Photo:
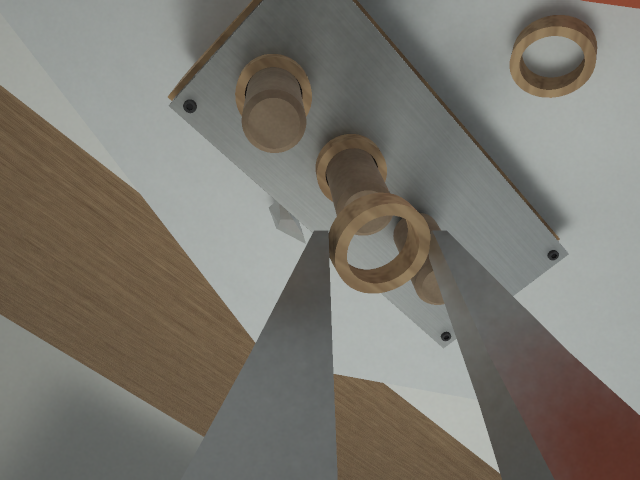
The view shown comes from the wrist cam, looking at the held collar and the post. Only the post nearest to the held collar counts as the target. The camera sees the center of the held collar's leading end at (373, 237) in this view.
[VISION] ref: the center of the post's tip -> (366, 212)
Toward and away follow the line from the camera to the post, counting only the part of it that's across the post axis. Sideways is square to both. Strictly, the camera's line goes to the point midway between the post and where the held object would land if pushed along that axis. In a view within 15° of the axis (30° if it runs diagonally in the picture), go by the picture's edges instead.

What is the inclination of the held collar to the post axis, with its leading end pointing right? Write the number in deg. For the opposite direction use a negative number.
-10

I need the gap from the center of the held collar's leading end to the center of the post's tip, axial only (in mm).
26 mm

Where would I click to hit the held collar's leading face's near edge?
(359, 197)

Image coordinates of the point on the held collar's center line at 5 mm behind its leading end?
(380, 245)

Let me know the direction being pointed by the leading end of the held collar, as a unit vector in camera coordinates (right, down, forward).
[-0.26, -0.45, 0.85]

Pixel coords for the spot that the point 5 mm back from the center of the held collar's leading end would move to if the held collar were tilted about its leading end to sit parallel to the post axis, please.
(376, 246)

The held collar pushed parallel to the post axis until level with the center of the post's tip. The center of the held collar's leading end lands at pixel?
(360, 200)

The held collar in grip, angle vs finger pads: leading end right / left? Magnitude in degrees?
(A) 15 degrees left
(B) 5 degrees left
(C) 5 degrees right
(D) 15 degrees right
A

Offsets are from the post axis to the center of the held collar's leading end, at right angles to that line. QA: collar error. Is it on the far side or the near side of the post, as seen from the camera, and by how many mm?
Near side, 5 mm

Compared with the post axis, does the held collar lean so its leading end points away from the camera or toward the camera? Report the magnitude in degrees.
Toward, 4 degrees

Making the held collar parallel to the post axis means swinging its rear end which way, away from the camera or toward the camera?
Toward
